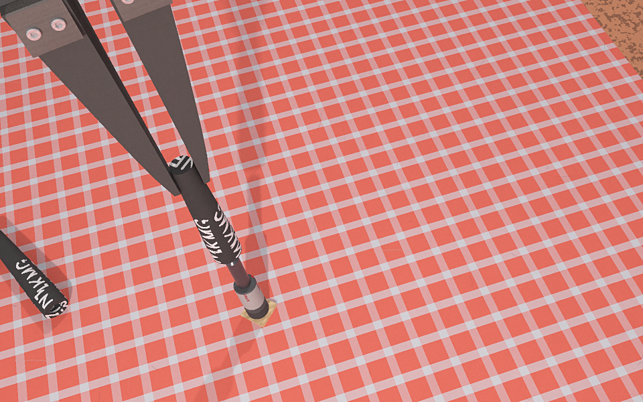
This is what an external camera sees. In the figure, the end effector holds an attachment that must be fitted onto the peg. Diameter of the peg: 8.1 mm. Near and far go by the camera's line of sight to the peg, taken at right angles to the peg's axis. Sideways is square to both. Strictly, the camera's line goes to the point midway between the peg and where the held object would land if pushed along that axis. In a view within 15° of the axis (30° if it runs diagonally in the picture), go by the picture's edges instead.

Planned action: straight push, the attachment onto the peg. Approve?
Yes. It's lined up and straight, so push it straight on.
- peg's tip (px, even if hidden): (230, 258)
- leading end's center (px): (227, 251)
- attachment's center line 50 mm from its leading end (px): (197, 196)
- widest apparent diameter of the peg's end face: 10 px
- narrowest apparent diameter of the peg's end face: 8 px
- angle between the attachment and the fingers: 0°
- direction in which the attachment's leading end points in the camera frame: [0.16, 0.58, 0.80]
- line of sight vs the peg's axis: 35°
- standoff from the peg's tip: 7.5 mm
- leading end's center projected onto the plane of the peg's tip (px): (230, 258)
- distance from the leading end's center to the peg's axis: 0.0 mm
